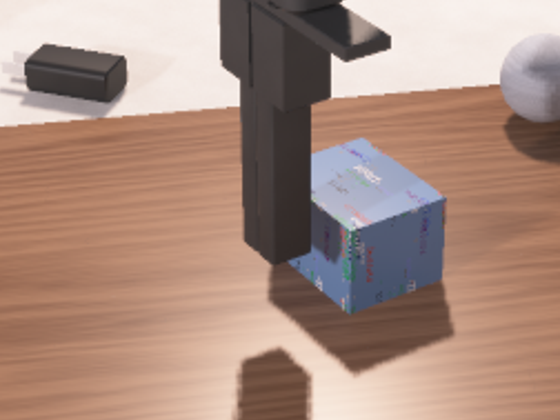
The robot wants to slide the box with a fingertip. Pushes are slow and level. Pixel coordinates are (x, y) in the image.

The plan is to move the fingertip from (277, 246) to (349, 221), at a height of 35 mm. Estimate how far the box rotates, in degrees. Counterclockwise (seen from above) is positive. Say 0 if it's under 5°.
10
